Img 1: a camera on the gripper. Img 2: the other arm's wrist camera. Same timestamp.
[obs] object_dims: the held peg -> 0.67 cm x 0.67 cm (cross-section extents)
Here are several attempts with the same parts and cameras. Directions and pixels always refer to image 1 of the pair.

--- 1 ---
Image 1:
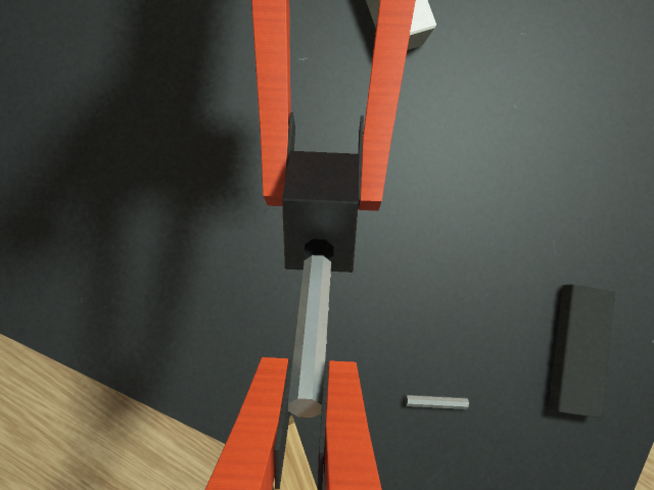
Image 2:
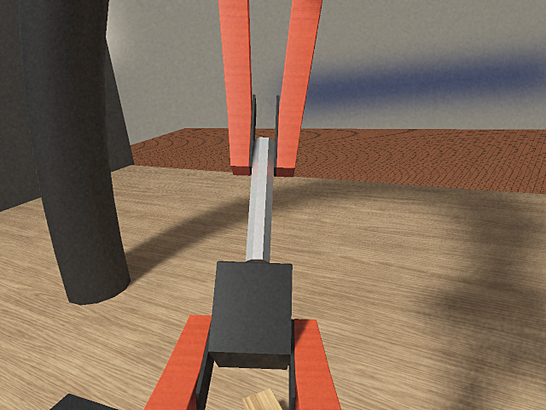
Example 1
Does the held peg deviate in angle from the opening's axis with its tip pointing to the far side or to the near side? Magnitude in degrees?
0.0 degrees
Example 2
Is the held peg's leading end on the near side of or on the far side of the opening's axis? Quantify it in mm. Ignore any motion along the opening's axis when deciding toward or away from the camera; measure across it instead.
0.0 mm

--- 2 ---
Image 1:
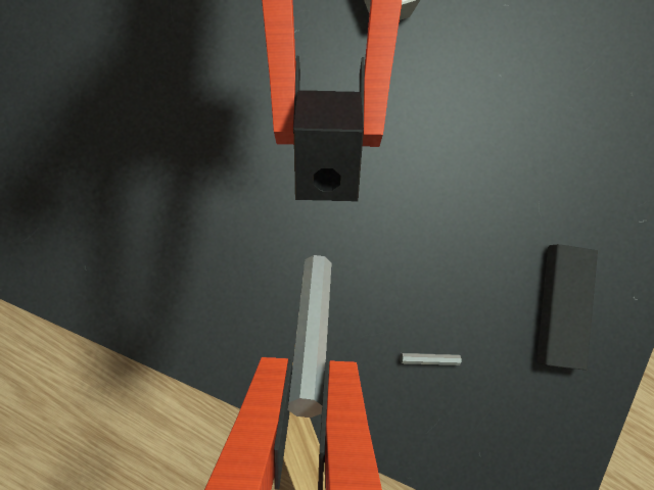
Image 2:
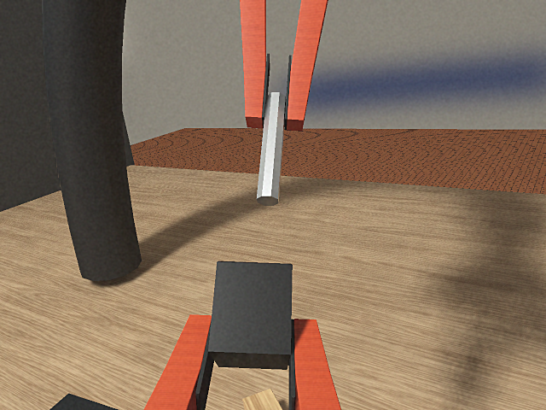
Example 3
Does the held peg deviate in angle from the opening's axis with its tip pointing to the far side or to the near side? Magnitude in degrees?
far side, 0.7 degrees
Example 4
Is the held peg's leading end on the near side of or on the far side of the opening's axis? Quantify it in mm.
far side, 5.8 mm

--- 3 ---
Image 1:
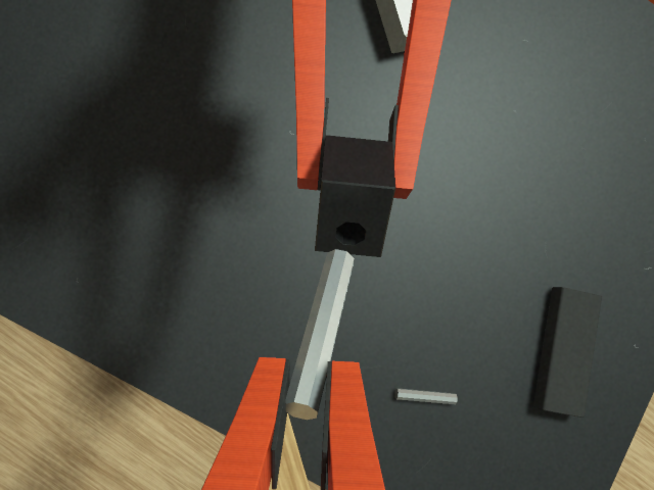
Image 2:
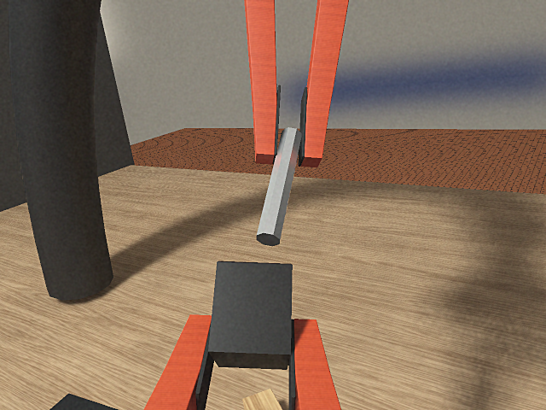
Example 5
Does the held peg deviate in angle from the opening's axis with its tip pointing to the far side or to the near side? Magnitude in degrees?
near side, 6.0 degrees
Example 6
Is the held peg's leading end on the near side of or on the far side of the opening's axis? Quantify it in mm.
near side, 2.0 mm

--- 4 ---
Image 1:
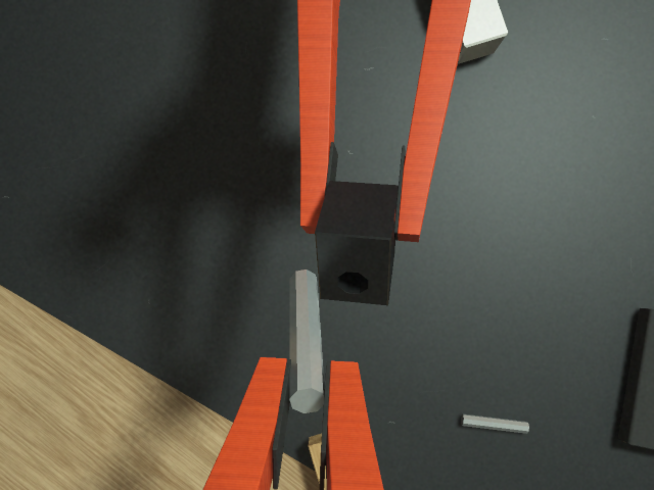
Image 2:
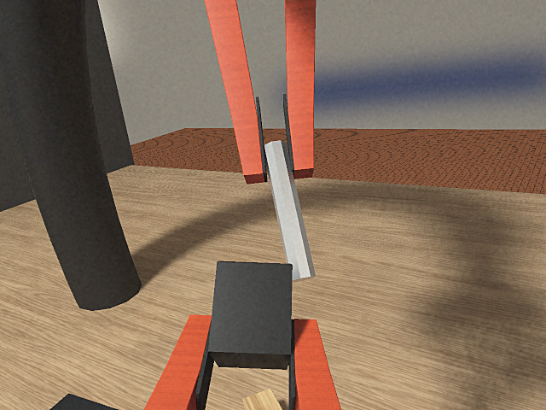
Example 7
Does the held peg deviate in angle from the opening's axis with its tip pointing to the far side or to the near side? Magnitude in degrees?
far side, 12.9 degrees
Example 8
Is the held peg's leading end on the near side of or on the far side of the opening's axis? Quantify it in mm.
far side, 2.1 mm
